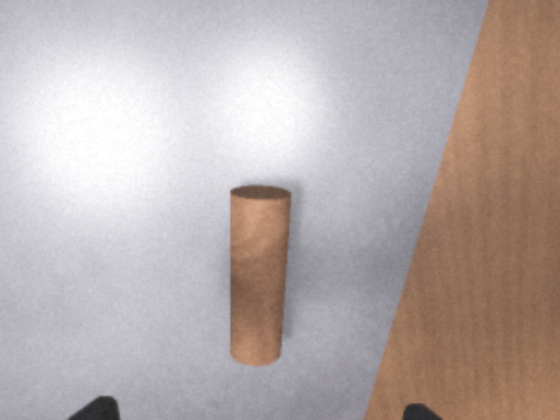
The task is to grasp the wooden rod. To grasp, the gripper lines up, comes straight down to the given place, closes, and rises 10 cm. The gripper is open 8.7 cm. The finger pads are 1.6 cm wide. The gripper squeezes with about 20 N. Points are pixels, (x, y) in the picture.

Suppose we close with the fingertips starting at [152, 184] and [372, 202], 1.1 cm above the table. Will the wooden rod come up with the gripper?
Yes
